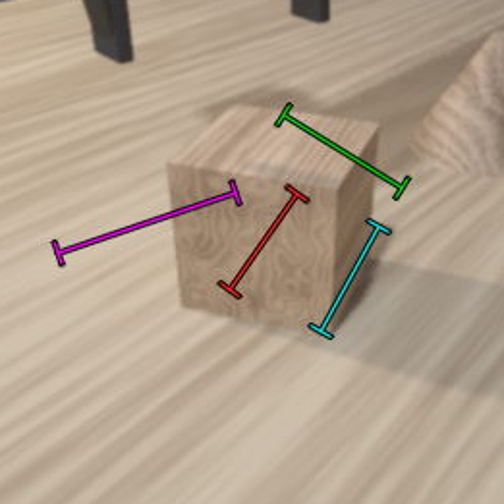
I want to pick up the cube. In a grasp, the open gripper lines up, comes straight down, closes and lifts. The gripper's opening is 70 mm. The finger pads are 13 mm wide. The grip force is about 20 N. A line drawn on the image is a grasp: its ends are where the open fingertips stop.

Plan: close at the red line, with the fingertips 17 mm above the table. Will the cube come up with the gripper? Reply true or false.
true
